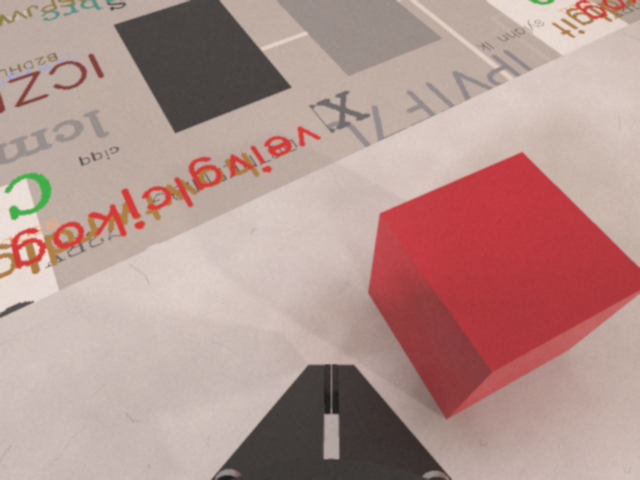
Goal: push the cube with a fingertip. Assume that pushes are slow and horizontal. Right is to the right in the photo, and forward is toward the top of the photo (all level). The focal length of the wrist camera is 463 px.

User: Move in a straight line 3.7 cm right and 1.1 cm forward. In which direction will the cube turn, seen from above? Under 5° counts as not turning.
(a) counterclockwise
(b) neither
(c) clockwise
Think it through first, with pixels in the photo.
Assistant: The push goes from (331, 374) to (440, 341).
In the photo, it goes mostly right.
The center of mass is at (483, 288). Projected to the push's height, it's at (472, 307).
The push's line passes below the center of mass.
Pushing right, below the center of mass, turns it counterclockwise.
Answer: a
